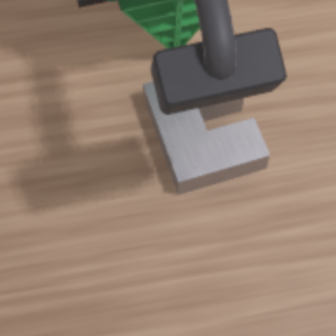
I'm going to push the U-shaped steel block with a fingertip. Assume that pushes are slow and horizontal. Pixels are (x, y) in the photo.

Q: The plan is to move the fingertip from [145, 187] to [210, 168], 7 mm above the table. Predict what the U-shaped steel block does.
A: It slides, and turns counterclockwise by about 30° (seen from above).
